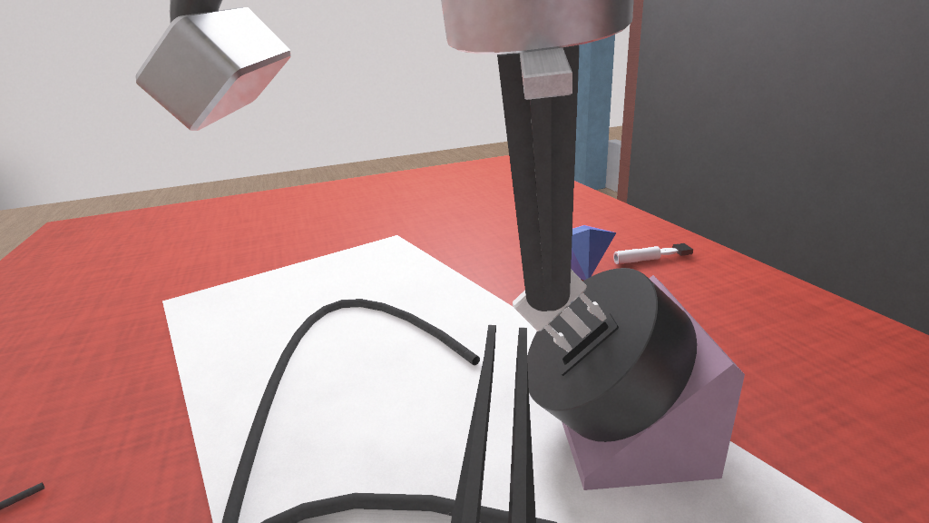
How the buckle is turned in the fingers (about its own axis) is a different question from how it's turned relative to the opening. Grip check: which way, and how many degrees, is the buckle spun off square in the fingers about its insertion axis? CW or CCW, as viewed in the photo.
CCW 22.3°

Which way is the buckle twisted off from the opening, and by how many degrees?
Counterclockwise, 8.9°

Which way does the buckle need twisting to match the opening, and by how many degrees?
Clockwise, 8.9°

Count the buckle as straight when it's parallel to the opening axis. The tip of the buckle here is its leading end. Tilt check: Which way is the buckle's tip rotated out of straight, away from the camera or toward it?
The tip is rotated 6.9° toward the camera.

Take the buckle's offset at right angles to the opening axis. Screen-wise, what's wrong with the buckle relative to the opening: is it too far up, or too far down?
It's too far up on the screen.

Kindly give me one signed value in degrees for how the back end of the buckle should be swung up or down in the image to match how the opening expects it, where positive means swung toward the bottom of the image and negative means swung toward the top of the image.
+5.8°

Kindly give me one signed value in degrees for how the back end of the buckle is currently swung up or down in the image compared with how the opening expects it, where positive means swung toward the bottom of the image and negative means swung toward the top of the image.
-5.8°
